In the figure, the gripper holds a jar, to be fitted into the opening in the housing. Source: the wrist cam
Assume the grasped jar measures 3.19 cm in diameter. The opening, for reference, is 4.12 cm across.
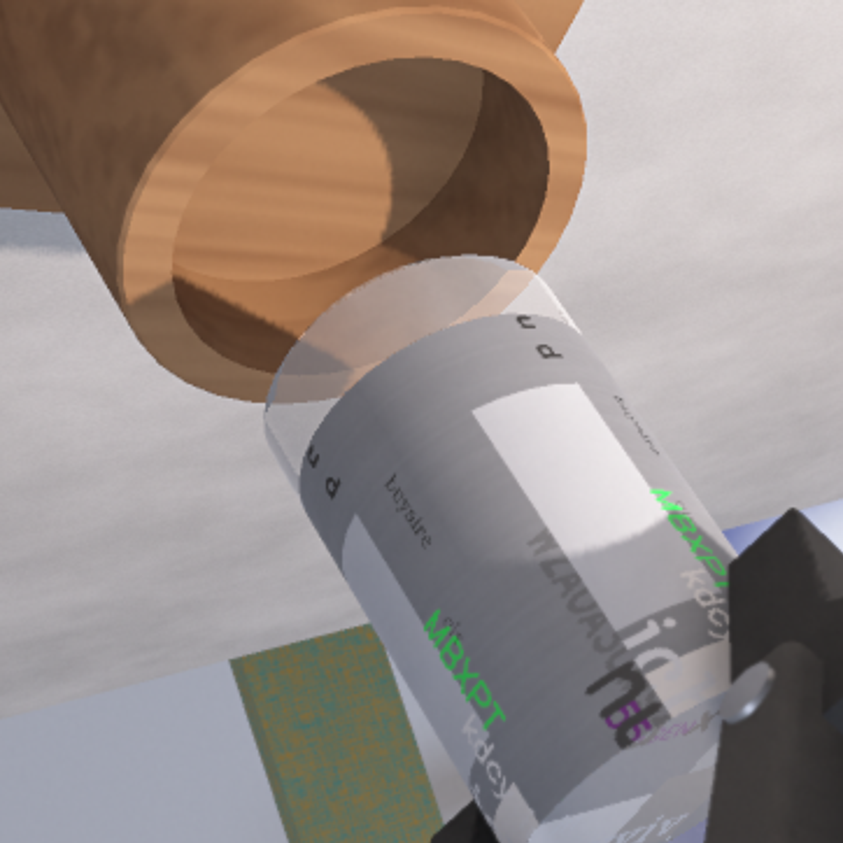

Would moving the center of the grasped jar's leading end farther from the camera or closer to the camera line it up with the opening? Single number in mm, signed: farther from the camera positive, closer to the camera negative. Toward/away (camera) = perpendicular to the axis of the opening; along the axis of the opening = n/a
-0.9
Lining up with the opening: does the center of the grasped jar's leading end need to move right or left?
right
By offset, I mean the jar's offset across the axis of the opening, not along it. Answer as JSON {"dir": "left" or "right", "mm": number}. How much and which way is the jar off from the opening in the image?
{"dir": "left", "mm": 4.3}
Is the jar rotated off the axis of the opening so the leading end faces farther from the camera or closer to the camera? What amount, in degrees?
farther, 2 degrees
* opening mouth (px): (372, 231)
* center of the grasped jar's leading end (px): (410, 367)
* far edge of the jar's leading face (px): (454, 432)
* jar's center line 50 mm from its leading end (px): (669, 768)
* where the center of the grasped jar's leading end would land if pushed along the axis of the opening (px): (340, 258)
